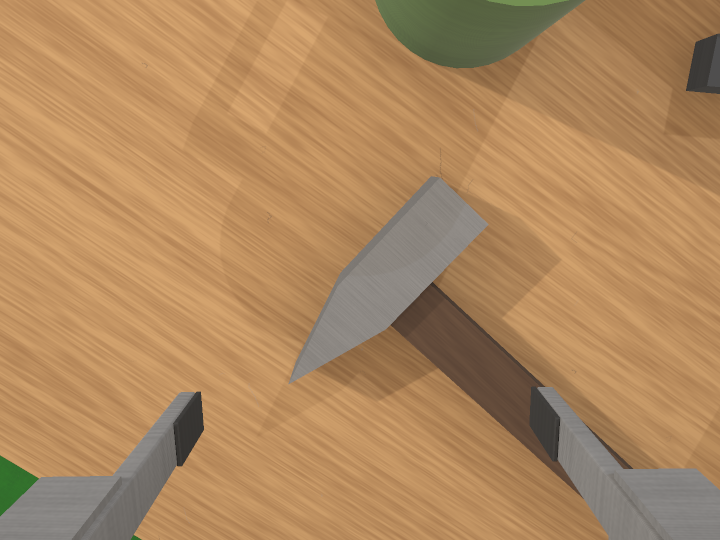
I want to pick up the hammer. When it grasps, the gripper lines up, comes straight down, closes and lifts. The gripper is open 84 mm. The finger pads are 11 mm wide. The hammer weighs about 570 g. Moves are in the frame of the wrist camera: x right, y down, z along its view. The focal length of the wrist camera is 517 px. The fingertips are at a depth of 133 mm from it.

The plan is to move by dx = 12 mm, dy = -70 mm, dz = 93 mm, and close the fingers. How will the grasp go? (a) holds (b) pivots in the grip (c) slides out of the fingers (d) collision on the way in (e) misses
c

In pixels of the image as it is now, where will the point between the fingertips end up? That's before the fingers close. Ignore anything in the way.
[390, 190]
